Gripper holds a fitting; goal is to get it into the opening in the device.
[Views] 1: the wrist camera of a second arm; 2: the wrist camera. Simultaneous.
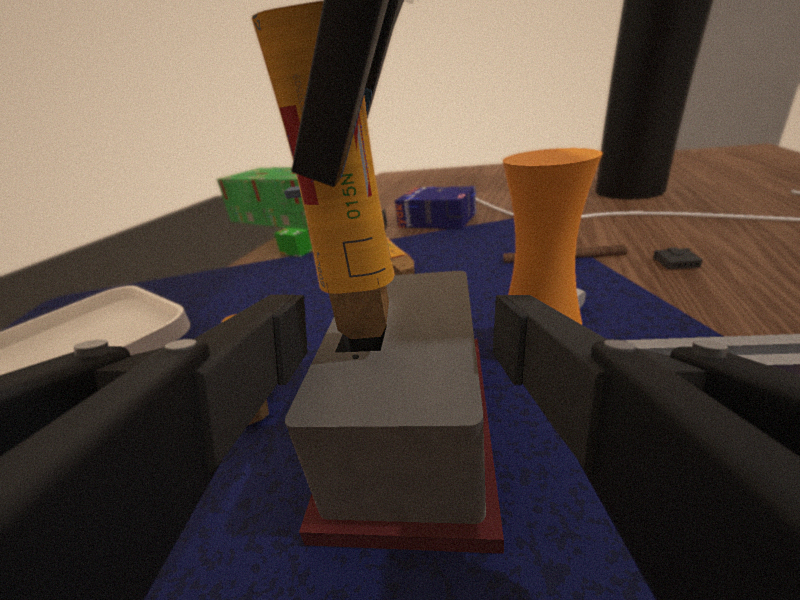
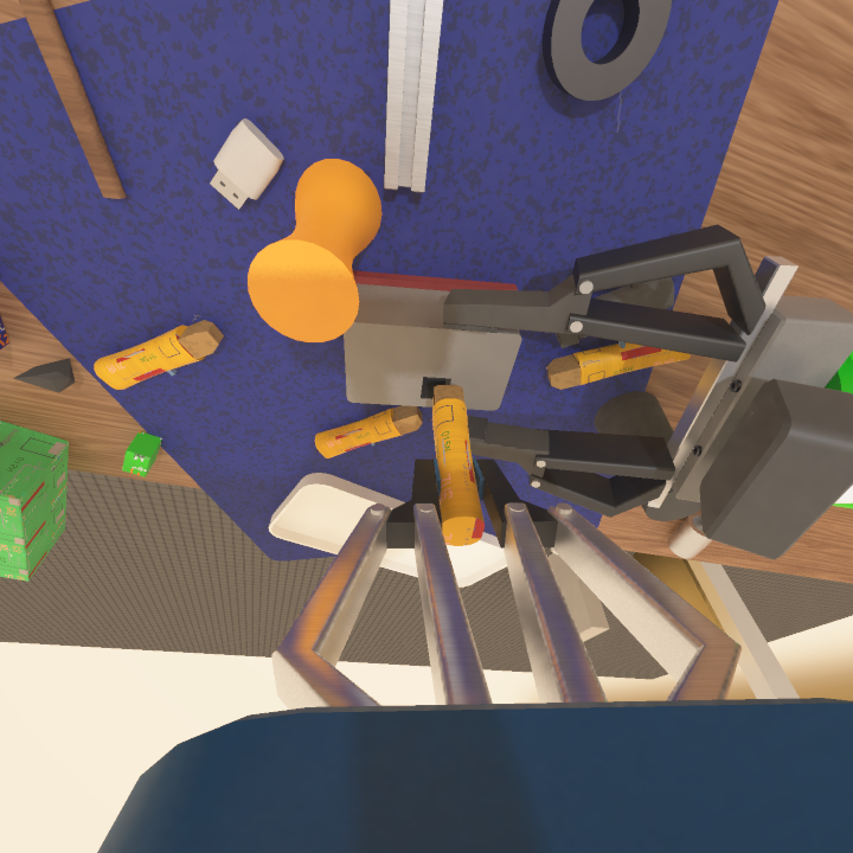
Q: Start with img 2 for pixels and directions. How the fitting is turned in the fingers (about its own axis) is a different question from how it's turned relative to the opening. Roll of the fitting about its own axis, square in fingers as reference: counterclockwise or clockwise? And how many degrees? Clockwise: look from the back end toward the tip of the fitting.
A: 0°

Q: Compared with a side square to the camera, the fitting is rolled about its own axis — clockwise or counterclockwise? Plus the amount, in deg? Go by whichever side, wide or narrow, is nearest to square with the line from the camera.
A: Clockwise, 9°

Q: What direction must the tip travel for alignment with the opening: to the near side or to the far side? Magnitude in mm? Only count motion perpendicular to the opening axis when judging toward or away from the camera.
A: Far side, 2.7 mm

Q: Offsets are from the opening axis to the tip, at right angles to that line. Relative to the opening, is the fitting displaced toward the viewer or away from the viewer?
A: Toward the viewer
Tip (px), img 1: [367, 329]
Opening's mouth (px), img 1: [362, 338]
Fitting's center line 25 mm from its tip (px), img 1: [352, 254]
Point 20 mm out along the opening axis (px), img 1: [350, 284]
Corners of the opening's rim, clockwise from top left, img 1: [345, 326], [387, 324], [380, 350], [334, 352]
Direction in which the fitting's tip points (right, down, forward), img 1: [0.13, 0.87, 0.47]
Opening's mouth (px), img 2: [435, 388]
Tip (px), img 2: [446, 391]
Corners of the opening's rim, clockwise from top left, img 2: [423, 376], [451, 378], [447, 399], [420, 398]
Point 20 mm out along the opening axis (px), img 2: [437, 414]
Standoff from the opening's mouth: 6.4 mm
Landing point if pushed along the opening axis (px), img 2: [445, 383]
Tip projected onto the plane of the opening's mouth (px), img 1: [370, 346]
